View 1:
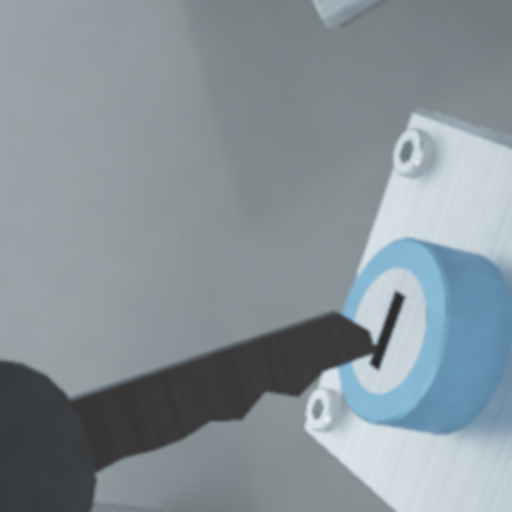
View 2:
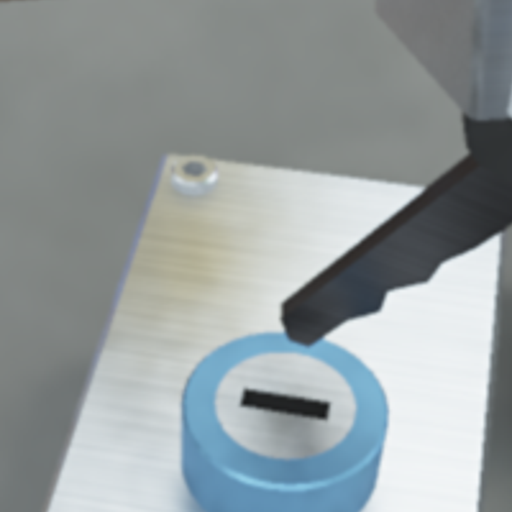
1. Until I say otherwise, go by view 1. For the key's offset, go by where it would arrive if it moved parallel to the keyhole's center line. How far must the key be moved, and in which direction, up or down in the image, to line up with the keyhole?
1 mm up
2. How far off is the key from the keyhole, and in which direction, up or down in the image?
1 mm down
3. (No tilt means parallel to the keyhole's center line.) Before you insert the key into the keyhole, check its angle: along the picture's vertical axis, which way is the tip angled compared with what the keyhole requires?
Up
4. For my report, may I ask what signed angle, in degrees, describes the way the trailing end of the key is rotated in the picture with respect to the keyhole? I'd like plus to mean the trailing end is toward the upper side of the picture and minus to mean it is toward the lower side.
-28.8°
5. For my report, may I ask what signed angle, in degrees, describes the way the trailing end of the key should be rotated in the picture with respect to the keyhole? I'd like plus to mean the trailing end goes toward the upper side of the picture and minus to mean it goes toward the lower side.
+28.8°
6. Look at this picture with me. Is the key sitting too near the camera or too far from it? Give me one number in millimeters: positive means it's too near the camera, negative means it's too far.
+5 mm
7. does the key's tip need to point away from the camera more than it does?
yes
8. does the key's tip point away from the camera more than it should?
no
